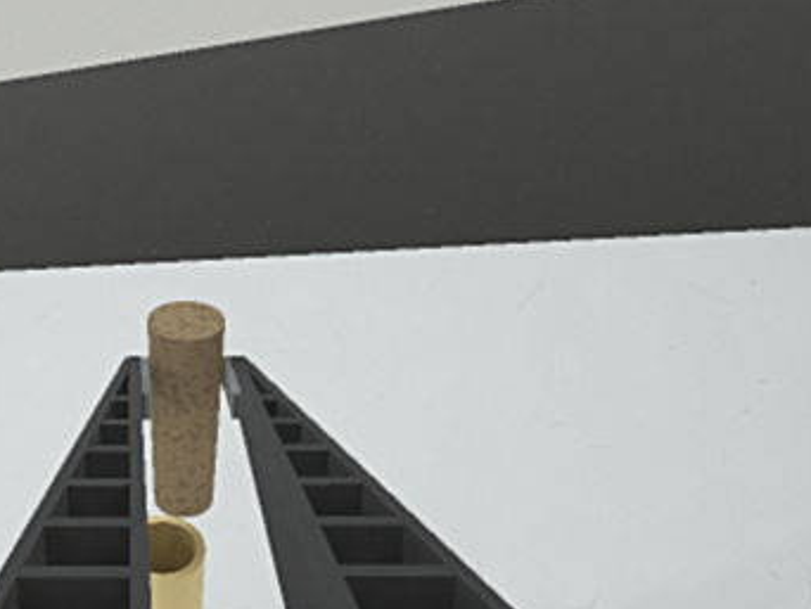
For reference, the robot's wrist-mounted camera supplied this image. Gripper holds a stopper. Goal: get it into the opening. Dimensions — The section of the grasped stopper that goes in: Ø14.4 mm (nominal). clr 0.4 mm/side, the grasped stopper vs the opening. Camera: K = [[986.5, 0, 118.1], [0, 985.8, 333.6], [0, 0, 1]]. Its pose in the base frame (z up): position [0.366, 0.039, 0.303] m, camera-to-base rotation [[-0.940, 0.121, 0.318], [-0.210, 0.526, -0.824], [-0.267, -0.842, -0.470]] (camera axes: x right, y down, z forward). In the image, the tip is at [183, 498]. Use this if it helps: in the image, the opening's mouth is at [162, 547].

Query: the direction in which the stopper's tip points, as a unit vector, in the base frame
[0.25, 0.02, -0.97]

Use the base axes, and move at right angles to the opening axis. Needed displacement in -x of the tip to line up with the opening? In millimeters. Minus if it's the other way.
-3.3

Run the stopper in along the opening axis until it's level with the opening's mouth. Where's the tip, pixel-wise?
[182, 527]

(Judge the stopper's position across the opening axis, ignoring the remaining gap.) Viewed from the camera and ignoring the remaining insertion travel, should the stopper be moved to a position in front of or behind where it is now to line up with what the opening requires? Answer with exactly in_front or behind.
in_front

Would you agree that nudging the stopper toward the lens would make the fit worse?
No

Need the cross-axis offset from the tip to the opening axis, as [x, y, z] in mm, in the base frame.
[3.3, 6.5, 0.5]

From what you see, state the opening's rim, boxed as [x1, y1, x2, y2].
[128, 521, 197, 574]

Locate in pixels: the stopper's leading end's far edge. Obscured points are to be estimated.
[183, 479]

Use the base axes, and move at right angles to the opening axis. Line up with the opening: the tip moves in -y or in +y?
+y

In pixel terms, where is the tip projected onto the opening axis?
[163, 517]

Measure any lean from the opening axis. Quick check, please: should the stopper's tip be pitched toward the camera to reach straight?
No

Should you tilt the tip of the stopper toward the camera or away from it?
away
